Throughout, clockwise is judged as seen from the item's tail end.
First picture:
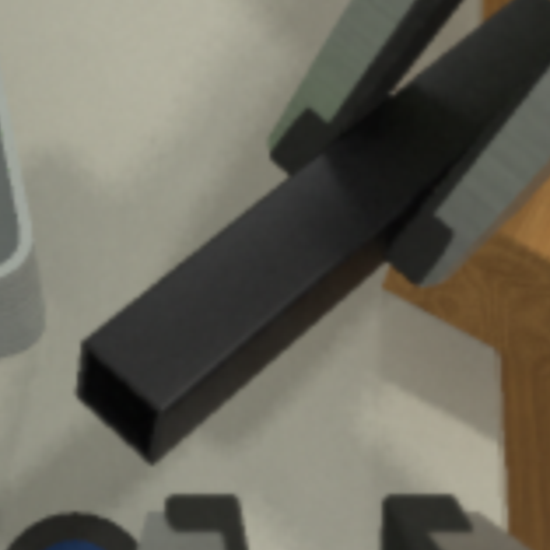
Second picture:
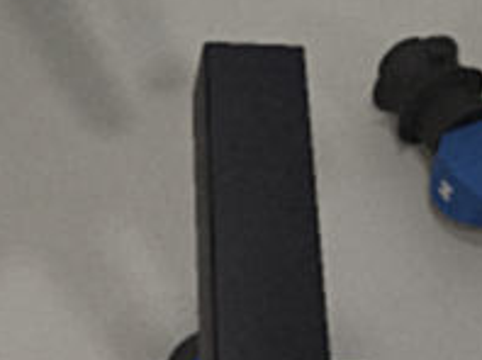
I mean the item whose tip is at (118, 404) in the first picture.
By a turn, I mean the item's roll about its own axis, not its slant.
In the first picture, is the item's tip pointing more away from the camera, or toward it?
Toward
